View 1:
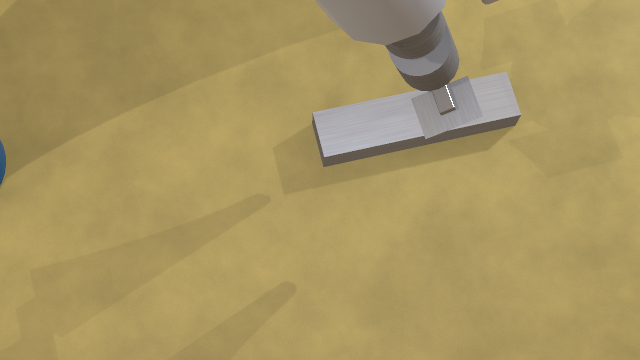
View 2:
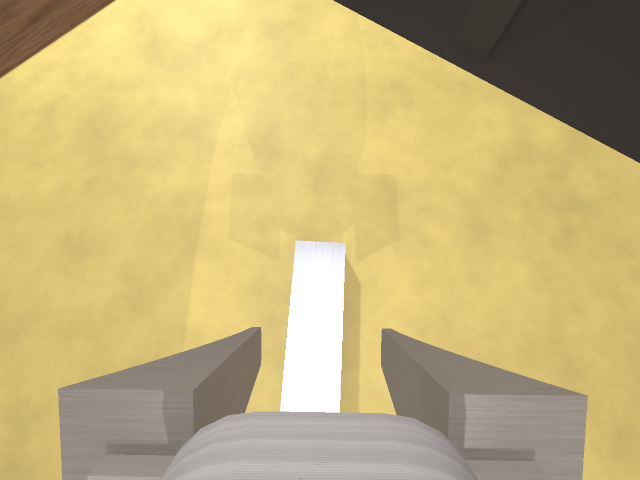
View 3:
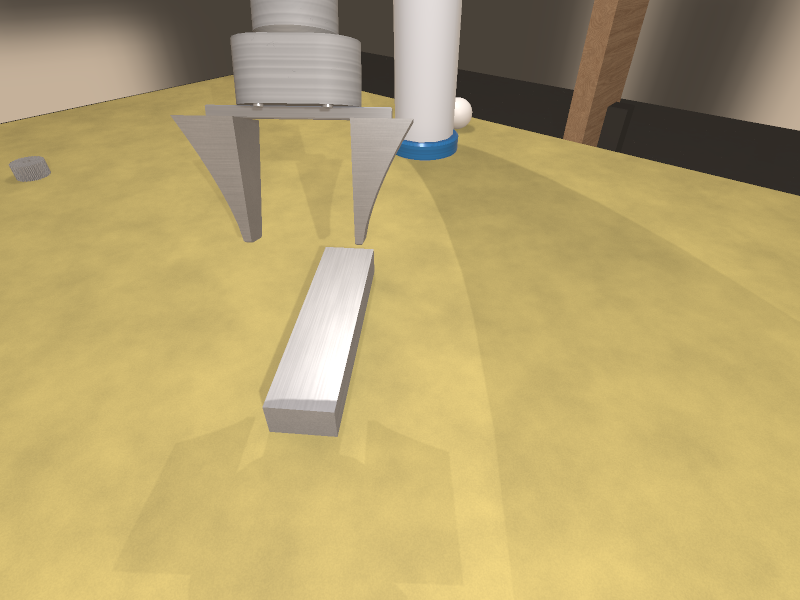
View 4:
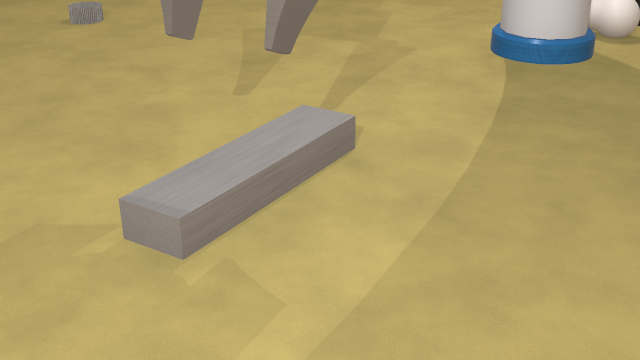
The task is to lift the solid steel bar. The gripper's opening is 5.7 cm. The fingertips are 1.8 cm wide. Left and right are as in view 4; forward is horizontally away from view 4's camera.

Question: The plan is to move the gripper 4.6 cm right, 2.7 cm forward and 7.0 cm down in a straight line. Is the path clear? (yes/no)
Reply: no
